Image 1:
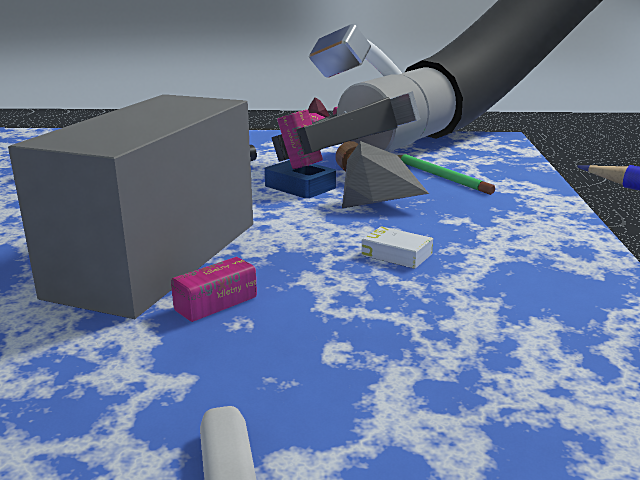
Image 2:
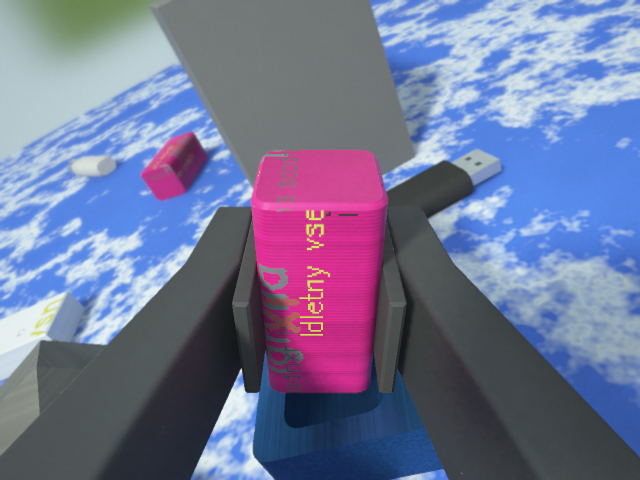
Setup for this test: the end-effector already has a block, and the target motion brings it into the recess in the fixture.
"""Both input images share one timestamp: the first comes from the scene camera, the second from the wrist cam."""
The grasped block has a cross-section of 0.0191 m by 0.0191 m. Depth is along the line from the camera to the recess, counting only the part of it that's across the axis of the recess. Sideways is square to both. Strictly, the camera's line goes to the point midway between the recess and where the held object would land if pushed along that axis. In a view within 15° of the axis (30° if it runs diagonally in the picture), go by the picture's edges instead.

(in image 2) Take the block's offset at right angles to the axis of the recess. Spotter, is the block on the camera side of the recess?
No
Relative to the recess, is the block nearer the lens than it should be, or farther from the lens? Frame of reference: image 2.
Farther
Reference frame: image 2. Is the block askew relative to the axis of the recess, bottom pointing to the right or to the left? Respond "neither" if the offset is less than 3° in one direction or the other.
Left
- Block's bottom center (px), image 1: [307, 164]
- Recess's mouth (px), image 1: [308, 170]
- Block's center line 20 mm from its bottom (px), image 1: [300, 139]
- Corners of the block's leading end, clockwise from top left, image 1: [292, 169], [307, 164], [323, 159], [308, 165]
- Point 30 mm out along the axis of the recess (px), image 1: [308, 131]
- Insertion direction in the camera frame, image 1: [0.00, 0.92, 0.40]
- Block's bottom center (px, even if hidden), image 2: [319, 354]
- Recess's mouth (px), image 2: [331, 374]
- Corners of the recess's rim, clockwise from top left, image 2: [288, 348], [373, 324], [385, 408], [282, 431]
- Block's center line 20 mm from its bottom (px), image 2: [319, 276]
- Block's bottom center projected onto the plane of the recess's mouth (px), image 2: [328, 368]
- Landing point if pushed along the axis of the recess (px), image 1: [308, 170]
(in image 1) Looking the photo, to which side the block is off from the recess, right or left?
Left
